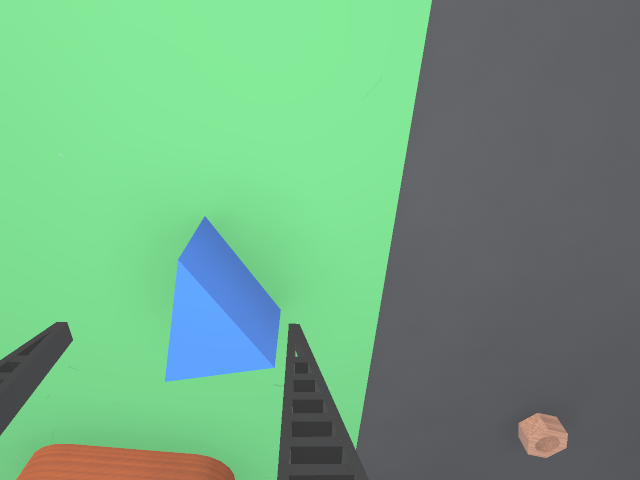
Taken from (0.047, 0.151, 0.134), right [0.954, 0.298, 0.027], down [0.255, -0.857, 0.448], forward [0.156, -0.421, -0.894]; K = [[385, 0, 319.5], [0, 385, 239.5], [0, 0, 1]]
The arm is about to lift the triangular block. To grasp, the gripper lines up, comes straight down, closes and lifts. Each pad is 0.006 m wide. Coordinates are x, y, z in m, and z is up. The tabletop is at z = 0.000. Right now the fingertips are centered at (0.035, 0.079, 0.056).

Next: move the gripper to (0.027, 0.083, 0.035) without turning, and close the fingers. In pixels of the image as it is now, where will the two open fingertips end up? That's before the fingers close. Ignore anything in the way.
(82, 268) and (271, 270)

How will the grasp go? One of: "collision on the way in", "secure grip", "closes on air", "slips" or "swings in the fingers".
closes on air

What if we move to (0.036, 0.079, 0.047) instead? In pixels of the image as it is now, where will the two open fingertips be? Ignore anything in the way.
(95, 311) and (296, 312)

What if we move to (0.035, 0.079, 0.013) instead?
(137, 250) and (294, 252)

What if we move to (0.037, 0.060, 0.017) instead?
(136, 303) and (287, 304)
